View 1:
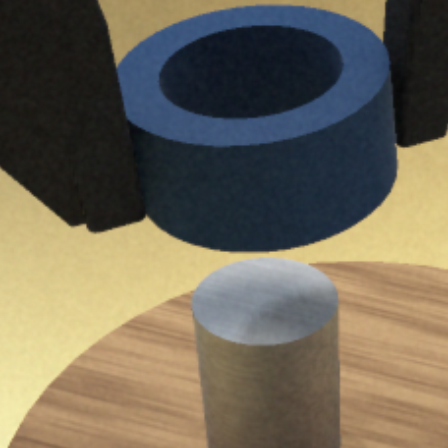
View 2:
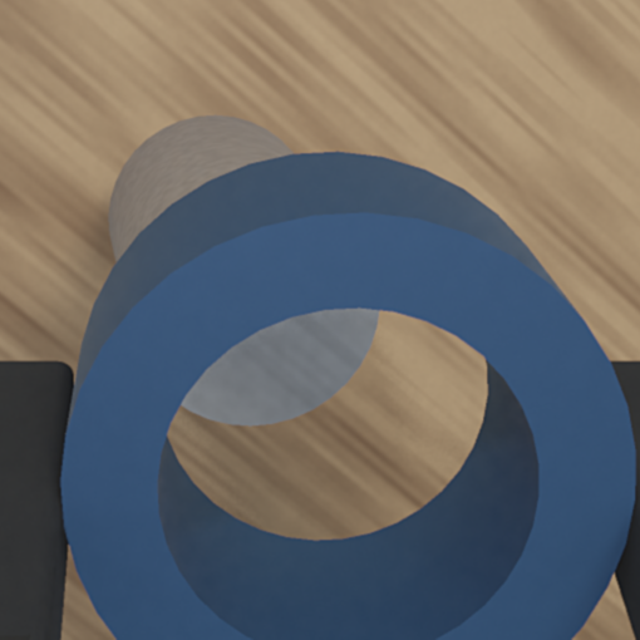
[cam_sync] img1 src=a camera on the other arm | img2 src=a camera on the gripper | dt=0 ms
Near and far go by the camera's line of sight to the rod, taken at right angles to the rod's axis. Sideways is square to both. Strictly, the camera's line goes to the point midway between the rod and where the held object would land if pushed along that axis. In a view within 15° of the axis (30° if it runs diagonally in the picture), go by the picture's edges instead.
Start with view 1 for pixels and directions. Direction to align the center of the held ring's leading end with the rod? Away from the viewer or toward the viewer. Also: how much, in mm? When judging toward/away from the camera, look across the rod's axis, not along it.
Toward, 1 mm
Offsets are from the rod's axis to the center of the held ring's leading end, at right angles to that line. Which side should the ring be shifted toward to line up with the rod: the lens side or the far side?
the lens side
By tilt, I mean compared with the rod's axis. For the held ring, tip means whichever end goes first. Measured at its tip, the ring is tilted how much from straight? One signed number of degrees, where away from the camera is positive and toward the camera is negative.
+2°
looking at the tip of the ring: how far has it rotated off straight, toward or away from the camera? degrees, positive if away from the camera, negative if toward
+2°
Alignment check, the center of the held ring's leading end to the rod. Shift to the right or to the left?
Left
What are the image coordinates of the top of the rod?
(265, 299)
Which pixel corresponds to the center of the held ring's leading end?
(269, 175)
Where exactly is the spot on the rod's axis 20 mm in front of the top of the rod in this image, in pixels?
(256, 155)
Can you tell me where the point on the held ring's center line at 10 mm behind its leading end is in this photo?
(256, 97)
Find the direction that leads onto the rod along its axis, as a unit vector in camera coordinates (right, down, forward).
[-0.06, 0.75, 0.65]
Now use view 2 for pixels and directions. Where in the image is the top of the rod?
(255, 306)
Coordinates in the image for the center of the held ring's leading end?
(323, 390)
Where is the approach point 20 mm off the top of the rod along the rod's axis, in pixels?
(309, 415)
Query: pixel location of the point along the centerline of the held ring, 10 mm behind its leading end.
(341, 462)
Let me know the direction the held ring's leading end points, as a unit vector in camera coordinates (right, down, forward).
[0.00, -0.23, 0.97]
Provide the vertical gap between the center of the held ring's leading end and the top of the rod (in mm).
17 mm
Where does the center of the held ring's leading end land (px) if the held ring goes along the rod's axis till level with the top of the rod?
(276, 301)
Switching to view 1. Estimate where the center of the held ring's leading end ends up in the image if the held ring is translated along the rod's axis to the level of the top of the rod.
(276, 295)
